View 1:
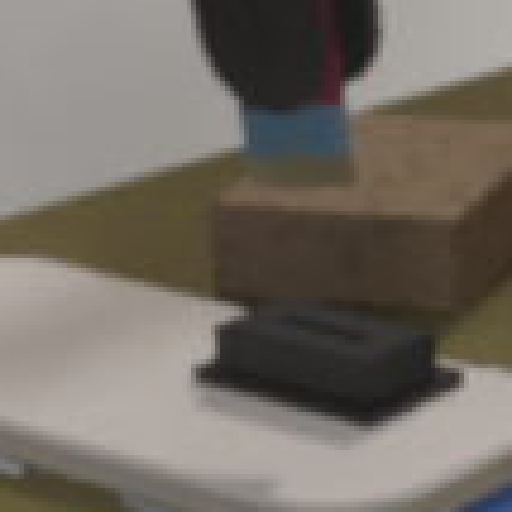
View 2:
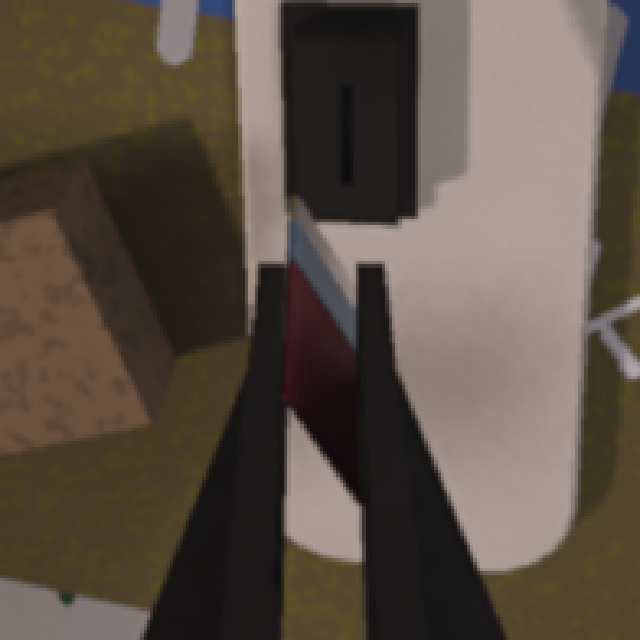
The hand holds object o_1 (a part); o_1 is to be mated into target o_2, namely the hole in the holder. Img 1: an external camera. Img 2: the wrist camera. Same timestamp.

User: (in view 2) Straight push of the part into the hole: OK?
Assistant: Not yet. Tilt the part's back end 5° left, pivoting on its leading end. Roll it 28° clockwise, as seen from its back end. Shift the part 0.9 mm right and 2.8 mm toward the camera. Then push it straight in.
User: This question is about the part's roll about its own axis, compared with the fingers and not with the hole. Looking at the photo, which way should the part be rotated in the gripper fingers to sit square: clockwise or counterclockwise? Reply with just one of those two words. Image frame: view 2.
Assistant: clockwise
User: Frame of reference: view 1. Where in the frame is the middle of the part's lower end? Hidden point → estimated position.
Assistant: [304, 186]
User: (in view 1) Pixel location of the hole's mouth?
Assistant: [323, 328]
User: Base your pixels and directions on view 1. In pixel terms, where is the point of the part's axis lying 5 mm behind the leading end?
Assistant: [298, 146]
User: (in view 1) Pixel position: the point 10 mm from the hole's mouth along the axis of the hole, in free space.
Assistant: [317, 245]
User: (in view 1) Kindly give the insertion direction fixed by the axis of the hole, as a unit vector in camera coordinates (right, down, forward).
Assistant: [0.08, 0.96, 0.26]
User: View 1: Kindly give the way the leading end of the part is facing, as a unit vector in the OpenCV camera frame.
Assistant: [0.14, 0.94, 0.31]
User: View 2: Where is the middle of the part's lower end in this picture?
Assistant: [323, 242]
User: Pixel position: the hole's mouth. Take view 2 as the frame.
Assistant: [346, 137]
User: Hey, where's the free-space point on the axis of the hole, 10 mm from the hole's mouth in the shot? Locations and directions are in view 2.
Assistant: [340, 186]
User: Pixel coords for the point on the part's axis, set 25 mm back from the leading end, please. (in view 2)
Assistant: [322, 432]
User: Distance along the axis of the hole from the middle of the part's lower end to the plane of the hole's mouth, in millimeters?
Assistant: 16.3 mm
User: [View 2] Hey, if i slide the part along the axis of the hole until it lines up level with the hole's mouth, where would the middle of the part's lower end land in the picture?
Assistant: [336, 156]
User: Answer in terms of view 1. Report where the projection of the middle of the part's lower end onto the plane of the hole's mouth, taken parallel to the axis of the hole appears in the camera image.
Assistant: [314, 320]
